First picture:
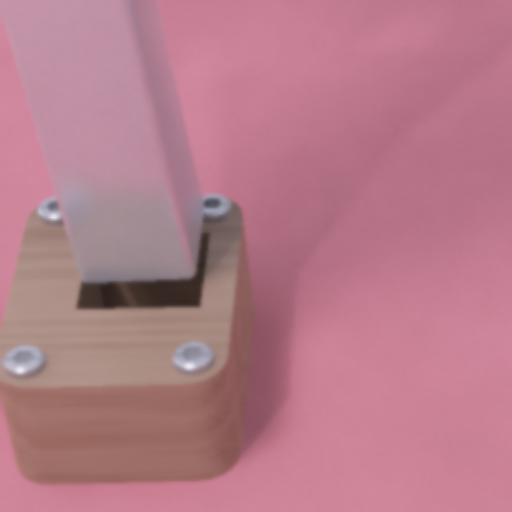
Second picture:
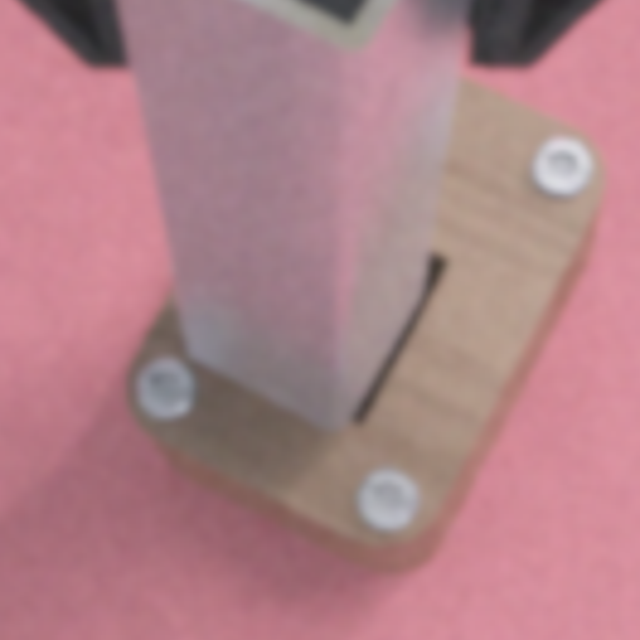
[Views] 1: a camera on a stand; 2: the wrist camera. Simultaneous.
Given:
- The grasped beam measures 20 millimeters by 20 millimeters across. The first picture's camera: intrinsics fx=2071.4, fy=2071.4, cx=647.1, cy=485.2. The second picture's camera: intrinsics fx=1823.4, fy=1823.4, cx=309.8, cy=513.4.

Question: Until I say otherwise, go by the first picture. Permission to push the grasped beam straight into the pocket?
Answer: Not yet. Swing the grasped beam's back end 4 deg right and 5 deg farther from the camera, pivoting on its leading end. Move the grasped beam 1 mm left and 3 mm closer to the camera. Then push it straight in.

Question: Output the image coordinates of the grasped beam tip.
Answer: [143, 241]

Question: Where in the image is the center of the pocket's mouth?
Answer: [144, 270]

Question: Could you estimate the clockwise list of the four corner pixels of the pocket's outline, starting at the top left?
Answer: [90, 235], [210, 233], [200, 307], [75, 309]

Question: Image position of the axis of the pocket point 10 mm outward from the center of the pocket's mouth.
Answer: [136, 225]

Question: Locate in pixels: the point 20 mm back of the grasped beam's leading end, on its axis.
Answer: [120, 154]

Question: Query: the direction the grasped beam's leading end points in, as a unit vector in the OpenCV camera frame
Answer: [0.01, 0.65, 0.76]

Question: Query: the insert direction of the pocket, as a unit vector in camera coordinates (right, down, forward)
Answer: [-0.03, 0.72, 0.69]

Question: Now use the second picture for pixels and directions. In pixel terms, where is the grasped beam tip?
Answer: [304, 319]

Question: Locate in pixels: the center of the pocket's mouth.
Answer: [322, 302]

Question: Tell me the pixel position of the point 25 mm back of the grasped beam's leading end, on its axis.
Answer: [304, 231]

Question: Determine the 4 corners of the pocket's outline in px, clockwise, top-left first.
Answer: [283, 181], [450, 260], [362, 426], [195, 343]

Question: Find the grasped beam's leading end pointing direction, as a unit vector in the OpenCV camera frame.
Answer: [0.00, 0.24, 0.97]

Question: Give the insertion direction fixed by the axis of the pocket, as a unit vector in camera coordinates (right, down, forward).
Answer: [0.09, 0.18, 0.98]

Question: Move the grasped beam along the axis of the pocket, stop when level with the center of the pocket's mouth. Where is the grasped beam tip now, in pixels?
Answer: [308, 328]

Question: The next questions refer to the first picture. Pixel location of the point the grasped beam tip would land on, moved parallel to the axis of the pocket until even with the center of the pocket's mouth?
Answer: [146, 258]

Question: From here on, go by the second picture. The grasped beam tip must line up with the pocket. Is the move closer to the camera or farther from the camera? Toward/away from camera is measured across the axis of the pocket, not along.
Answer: farther

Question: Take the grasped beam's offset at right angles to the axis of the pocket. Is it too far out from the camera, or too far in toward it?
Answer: Too far in toward the camera, 3 mm.
